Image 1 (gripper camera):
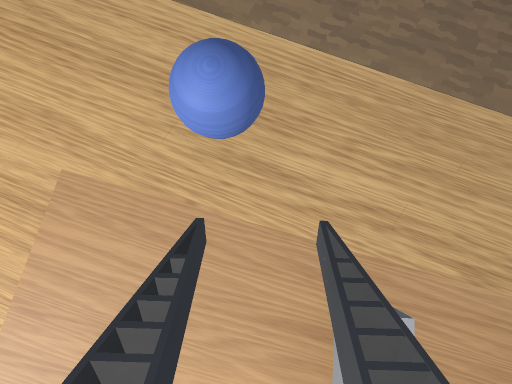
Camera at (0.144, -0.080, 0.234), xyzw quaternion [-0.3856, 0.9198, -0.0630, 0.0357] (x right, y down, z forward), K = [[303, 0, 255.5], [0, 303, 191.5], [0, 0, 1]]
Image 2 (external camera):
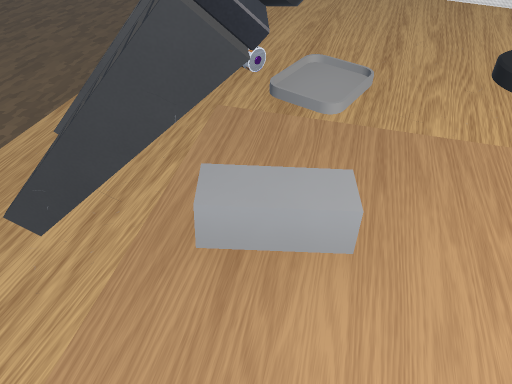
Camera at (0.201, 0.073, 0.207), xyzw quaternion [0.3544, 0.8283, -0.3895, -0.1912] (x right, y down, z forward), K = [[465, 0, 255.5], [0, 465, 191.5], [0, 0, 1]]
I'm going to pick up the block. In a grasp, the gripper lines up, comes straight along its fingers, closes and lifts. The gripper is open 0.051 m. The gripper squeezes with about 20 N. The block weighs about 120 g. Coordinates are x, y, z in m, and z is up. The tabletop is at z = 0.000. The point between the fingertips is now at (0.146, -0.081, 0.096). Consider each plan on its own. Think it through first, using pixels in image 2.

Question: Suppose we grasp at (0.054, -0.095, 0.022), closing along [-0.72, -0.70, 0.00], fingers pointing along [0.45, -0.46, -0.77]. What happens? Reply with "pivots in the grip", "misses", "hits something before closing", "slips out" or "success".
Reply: Open fingertips: (207, 174) and (202, 227)
Their height above the table: 0.022 m
Way in: clear.
The fingers overlap it by 0.022 m from their tips.
Width at the pads: 0.041 m
Once gripped, the pads press on it head-on.
Weight: about 120 g
Center of mass: (275, 207)
The pads can hold that.
Answer: success

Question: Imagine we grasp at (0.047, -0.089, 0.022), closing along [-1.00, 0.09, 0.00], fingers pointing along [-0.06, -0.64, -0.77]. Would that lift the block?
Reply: Open fingertips: (186, 216) and (250, 183)
Their height above the table: 0.022 m
Way in: a finger hits the block at (275, 180).
Answer: No.

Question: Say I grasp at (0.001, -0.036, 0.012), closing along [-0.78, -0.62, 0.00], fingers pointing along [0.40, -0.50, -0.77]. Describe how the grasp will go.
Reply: Open fingertips: (332, 245) and (328, 191)
Their height above the table: 0.012 m
Way in: clear.
The fingers overlap it by 0.027 m from their tips.
Width at the pads: 0.041 m
Once gripped, the pads press on it head-on.
Weight: about 120 g
Center of mass: (275, 207)
The pads can hold that.
Answer: It's held firmly, and lifts cleanly.

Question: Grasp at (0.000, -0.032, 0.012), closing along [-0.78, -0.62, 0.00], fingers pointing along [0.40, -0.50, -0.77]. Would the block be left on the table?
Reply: Open fingertips: (338, 247) and (334, 193)
Their height above the table: 0.012 m
Way in: clear.
The fingers overlap it by 0.024 m from their tips.
Width at the pads: 0.040 m
Once gripped, the pads press on it head-on.
Weight: about 120 g
Center of mass: (275, 207)
The pads can hold that.
Answer: No

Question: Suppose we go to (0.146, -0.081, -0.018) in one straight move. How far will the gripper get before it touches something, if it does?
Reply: Path of the gripper's tip: (49, 175) to (99, 344)
Height above the table: 0.096 m to -0.018 m
After 0.091 m, a finger hits the table at (90, 373).
Answer: About 0.091 m

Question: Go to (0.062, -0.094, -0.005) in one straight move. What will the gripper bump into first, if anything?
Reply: Path of the gripper's tip: (49, 175) to (197, 238)
Height above the table: 0.096 m to -0.005 m
After 0.090 m, a finger hits the block at (196, 186).
Answer: The block

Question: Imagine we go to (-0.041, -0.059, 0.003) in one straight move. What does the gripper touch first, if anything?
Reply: Path of the gripper's tip: (49, 175) to (336, 184)
Height above the table: 0.096 m to 0.003 m
After 0.140 m, a finger hits the block at (297, 208).
Answer: The block

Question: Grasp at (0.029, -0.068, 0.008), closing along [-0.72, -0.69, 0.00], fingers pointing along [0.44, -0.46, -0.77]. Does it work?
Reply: Open fingertips: (262, 193) and (264, 246)
Their height above the table: 0.008 m
Way in: clear.
The fingers overlap it by 0.040 m from their tips.
Width at the pads: 0.041 m
Once gripped, the pads press on it head-on.
Weight: about 120 g
Center of mass: (275, 207)
The pads can hold that.
Answer: Yes.
